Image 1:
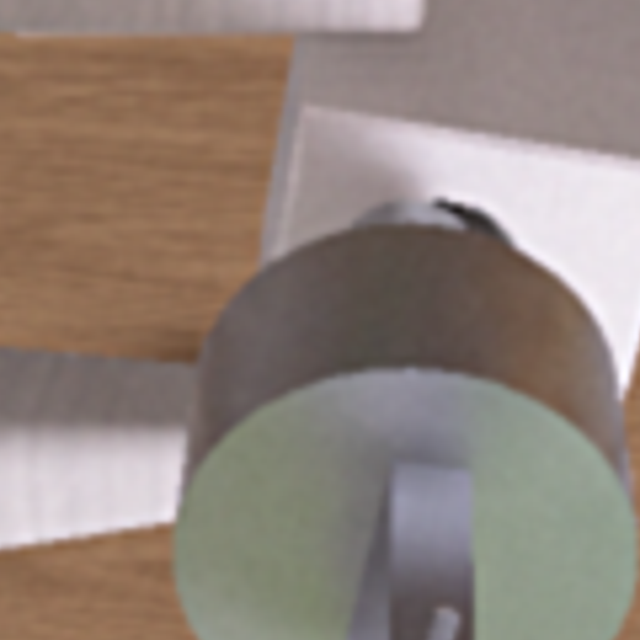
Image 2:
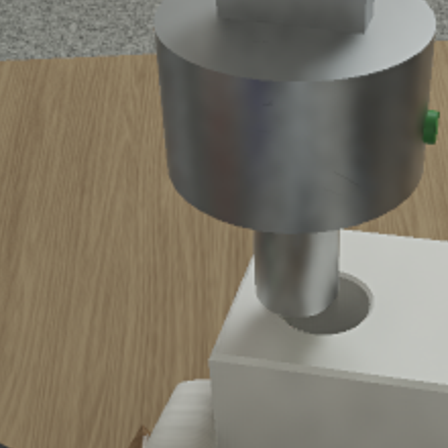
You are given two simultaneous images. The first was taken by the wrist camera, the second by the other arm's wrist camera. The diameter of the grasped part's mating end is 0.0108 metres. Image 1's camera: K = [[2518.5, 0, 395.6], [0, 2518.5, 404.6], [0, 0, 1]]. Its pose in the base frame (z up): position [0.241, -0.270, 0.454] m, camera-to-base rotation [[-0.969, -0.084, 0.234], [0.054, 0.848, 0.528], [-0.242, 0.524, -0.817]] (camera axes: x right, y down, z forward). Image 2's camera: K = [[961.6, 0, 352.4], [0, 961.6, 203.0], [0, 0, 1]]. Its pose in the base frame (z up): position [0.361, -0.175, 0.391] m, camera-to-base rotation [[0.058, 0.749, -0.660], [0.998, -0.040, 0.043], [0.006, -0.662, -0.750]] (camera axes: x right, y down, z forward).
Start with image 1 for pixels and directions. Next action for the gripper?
Move the grasped part 2.5 mm right and 3.5 mm to the far side. Then push it straight in.
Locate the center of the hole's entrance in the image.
(439, 272)
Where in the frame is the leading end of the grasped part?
(407, 258)
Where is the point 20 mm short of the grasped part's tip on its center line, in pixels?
(406, 403)
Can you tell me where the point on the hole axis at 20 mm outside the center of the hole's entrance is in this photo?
(441, 411)
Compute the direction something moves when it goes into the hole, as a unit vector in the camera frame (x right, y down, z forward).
[0.01, -0.55, 0.84]
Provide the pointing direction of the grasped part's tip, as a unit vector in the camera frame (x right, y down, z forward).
[0.01, -0.56, 0.83]
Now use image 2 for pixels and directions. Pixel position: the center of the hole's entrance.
(324, 301)
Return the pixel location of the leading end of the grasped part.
(297, 291)
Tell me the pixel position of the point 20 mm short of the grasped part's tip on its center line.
(296, 161)
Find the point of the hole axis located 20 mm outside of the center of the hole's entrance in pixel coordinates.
(324, 176)
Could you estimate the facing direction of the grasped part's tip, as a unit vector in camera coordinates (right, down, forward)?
[-0.03, 0.82, 0.57]
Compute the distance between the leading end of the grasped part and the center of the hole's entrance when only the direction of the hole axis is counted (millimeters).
3.8
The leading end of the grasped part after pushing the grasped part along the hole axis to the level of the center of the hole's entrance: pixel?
(297, 313)
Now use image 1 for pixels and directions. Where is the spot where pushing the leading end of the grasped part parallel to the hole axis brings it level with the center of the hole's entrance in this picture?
(407, 233)
